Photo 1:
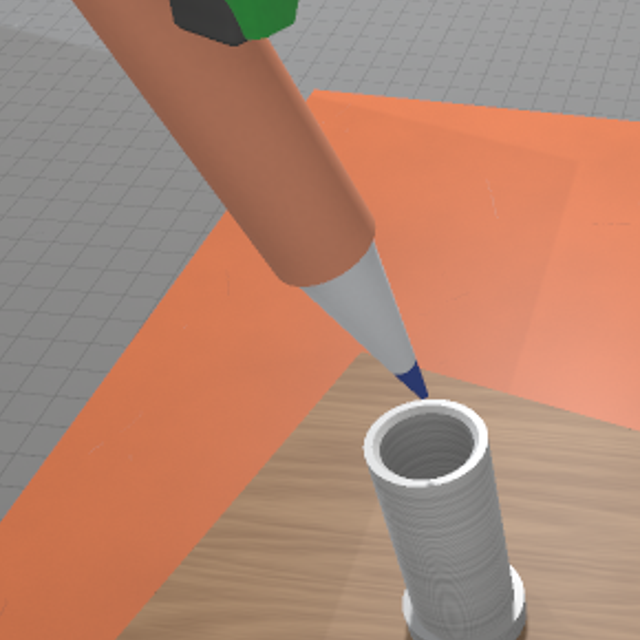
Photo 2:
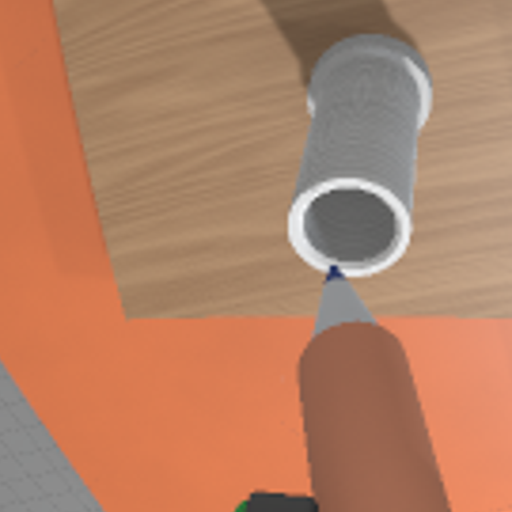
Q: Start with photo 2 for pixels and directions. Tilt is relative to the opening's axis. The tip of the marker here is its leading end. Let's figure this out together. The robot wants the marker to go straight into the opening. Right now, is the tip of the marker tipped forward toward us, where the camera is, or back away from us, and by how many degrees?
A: Back away from us, 14 degrees.

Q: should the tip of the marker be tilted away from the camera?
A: no

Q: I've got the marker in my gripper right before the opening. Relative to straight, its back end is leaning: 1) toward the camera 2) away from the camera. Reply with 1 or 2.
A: 1

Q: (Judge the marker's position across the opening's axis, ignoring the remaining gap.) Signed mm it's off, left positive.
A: 1.5 mm

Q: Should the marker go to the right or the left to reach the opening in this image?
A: The right

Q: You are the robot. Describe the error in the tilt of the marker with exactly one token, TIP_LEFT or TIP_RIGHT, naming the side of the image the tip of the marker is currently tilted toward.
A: TIP_LEFT
